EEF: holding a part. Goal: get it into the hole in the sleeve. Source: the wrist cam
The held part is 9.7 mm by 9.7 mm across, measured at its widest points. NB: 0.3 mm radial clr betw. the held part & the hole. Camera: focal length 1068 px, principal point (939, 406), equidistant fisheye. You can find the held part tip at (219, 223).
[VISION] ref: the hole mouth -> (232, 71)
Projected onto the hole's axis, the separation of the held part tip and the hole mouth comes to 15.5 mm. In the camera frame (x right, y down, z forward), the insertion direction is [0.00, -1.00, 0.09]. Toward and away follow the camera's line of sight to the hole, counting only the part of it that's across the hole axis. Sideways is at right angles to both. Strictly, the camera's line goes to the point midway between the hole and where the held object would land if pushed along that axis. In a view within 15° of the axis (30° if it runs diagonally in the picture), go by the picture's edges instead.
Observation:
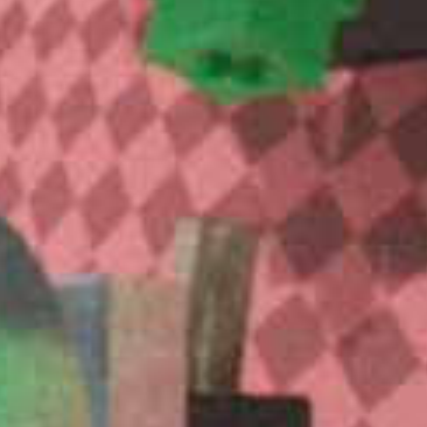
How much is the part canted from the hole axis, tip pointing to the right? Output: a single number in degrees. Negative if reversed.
+3
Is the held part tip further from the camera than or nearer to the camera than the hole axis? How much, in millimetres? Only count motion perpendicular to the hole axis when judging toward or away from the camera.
2.9 mm further
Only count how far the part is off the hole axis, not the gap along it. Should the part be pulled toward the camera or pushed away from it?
pulled
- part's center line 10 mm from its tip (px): (204, 319)
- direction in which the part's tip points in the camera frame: [0.06, -0.99, 0.09]
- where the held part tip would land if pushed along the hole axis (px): (240, 82)
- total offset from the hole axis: 3.1 mm
